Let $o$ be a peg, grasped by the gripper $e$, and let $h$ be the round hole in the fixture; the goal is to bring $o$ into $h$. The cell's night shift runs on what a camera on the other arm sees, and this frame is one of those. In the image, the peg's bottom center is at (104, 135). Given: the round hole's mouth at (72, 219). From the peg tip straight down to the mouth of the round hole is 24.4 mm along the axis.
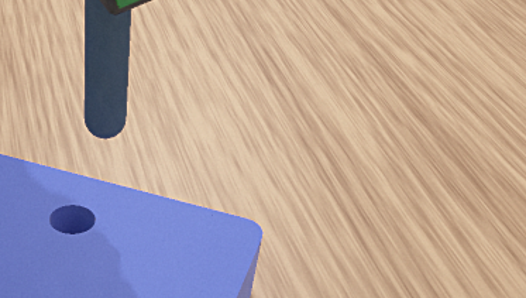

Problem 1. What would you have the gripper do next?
Move the peg 6 mm left and 6 mm away from the camera. Then guide it straight in.
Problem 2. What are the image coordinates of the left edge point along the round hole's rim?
(49, 219)
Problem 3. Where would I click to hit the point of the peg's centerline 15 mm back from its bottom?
(106, 58)
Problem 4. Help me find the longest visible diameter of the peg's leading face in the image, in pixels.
19
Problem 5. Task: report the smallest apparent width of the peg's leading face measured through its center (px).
10
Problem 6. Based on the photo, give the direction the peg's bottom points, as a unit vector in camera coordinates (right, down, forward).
[-0.01, 0.75, 0.66]
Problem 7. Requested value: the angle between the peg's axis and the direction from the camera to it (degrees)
57.2
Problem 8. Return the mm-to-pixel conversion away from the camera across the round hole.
3.1
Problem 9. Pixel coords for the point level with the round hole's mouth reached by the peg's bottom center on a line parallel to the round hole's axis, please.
(102, 239)
